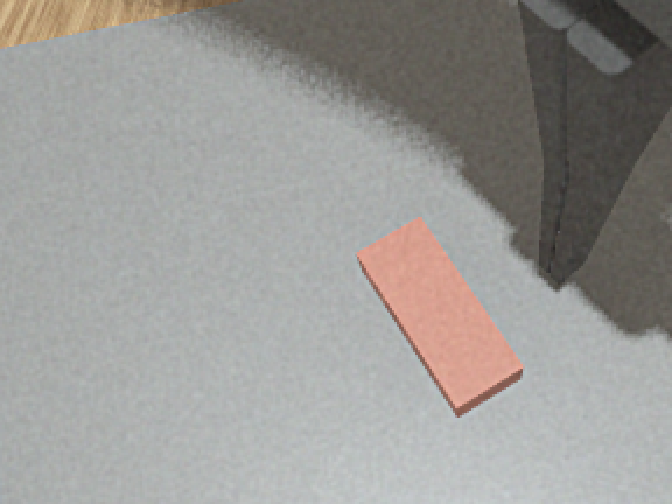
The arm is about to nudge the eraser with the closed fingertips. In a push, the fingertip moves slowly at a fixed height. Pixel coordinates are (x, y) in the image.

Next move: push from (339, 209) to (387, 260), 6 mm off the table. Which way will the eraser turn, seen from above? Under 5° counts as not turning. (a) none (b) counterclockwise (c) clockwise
a
